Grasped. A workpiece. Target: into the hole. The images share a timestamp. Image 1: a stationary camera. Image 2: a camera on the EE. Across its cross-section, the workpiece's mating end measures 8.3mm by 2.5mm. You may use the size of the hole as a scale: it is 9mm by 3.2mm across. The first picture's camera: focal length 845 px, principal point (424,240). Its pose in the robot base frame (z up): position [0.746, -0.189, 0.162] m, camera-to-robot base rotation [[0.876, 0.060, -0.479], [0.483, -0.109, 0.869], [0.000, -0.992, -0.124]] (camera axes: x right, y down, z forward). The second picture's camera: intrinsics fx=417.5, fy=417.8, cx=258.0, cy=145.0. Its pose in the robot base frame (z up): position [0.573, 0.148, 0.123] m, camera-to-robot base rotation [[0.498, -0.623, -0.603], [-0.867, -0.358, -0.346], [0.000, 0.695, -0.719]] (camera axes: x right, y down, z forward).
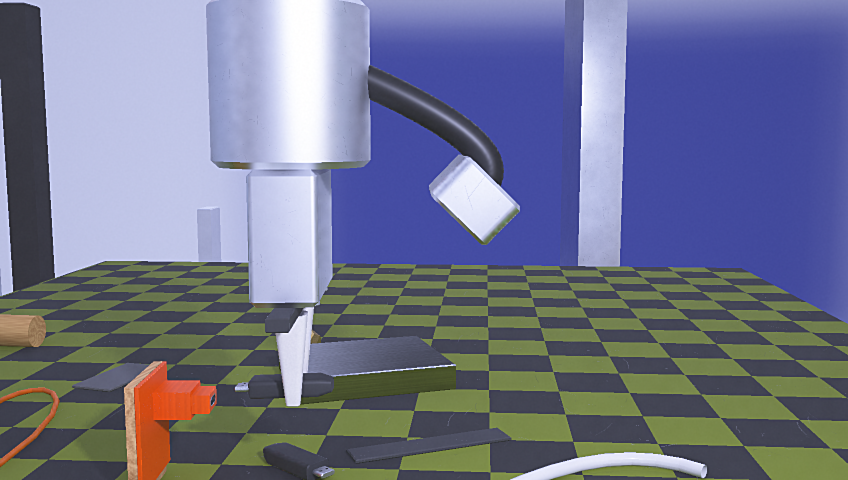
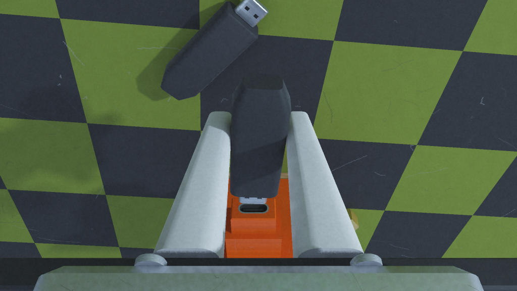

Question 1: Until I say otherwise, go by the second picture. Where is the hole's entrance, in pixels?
(253,208)

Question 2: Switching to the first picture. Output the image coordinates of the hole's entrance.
(213,399)

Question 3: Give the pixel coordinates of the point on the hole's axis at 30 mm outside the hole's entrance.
(278,399)

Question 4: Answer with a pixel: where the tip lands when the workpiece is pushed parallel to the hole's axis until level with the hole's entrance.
(212,387)

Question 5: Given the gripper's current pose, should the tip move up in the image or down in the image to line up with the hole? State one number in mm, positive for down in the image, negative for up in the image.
+5.5

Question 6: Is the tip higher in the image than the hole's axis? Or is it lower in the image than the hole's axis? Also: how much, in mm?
5.5 mm higher

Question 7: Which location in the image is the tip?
(236,387)

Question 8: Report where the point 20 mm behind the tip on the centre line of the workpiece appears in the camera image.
(279,385)

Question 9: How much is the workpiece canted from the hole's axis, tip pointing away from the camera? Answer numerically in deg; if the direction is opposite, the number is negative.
+4

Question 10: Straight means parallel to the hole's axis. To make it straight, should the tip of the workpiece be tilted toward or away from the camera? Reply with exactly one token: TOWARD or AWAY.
TOWARD

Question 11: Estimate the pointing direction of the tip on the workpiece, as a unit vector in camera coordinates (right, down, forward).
[-1.00, 0.04, 0.05]

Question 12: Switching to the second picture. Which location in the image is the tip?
(252,200)

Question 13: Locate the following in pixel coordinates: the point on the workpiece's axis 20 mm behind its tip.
(256,155)

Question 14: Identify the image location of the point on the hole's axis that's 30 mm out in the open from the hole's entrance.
(252,141)

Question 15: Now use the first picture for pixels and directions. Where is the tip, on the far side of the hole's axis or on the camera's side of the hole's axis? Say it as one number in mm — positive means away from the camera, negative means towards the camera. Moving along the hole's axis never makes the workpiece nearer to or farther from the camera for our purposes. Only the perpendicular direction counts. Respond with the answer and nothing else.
-1.6

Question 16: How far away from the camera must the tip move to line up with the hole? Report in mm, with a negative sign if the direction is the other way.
+1.6

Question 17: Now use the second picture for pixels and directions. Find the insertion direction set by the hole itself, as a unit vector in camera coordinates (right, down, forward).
[0.00, 0.72, 0.70]

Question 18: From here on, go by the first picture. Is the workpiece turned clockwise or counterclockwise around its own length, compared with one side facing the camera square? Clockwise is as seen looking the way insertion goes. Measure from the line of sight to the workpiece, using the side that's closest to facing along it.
Counterclockwise

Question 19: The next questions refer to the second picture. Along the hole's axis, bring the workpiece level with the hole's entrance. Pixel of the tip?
(252,222)

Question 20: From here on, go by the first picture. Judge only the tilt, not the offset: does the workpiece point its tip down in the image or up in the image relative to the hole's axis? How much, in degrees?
2 deg down

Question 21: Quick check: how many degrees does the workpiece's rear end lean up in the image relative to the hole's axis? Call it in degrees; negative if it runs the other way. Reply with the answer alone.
+2
